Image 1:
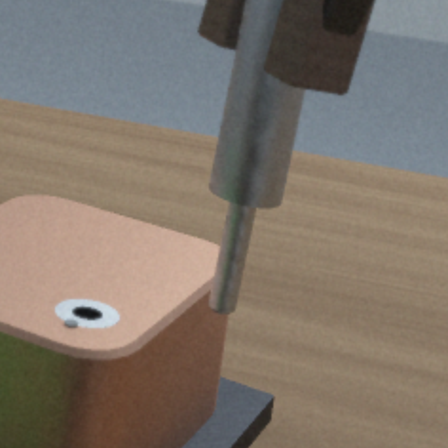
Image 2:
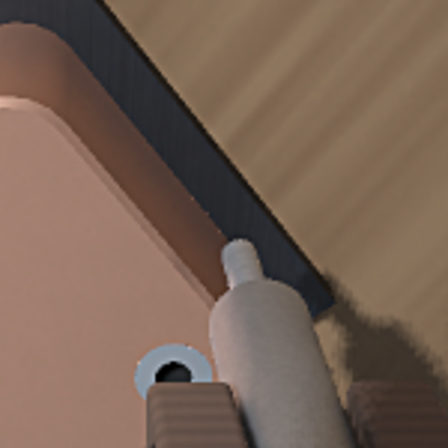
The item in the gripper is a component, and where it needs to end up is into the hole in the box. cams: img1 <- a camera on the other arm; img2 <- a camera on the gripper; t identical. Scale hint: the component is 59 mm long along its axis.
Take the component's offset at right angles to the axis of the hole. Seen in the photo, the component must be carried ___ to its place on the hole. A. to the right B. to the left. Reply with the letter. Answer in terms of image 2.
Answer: B
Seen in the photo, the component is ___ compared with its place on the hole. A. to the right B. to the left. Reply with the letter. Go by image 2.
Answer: A
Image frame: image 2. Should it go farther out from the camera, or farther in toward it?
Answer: Farther out from the camera, 17.0 mm.
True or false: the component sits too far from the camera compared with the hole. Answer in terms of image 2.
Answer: False
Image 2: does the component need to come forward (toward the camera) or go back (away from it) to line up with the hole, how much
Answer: back, 17.0 mm
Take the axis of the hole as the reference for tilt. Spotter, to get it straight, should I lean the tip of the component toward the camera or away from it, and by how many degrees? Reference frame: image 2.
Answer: Toward the camera, 2°
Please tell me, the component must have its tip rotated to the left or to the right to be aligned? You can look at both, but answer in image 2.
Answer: To the right.
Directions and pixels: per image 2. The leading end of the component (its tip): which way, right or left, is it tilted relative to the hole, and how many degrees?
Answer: Left, 2°
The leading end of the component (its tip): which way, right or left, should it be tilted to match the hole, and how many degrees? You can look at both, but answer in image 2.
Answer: Right, 2°
